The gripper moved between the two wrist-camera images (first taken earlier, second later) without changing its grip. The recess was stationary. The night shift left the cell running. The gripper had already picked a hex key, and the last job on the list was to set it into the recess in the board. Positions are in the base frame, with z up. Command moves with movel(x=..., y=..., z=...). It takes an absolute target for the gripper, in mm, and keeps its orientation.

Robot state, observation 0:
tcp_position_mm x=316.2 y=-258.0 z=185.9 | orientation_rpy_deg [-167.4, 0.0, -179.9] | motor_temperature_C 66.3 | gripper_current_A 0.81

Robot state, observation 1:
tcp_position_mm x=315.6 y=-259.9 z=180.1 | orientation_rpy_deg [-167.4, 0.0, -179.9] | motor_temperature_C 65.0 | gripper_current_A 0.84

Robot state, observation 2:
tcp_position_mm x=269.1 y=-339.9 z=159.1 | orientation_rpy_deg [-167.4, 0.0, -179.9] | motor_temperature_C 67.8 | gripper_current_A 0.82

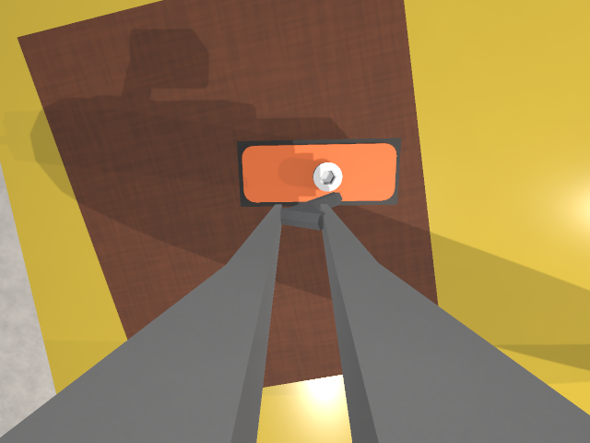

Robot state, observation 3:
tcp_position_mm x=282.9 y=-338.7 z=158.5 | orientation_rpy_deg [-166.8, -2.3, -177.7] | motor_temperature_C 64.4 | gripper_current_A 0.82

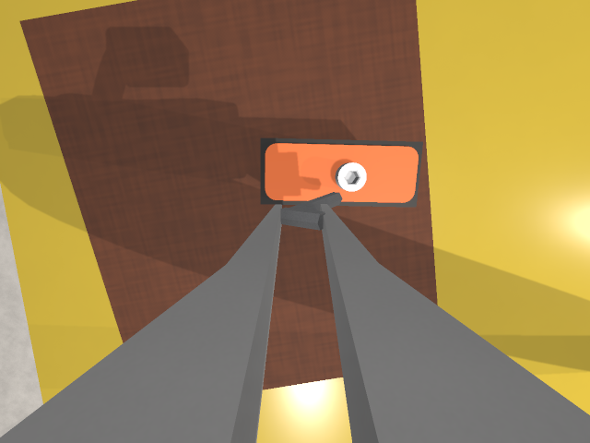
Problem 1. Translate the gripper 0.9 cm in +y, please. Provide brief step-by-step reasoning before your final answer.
Now at x=282.9 y=-338.7 z=158.5
Move by x=0.0 y=9.0 z=0.0
x: 282.9 + 0.0 = 282.9
y: -338.7 + 9.0 = -329.7
z: 158.5 + 0.0 = 158.5
Final answer: movel(x=282.9, y=-329.7, z=158.5)
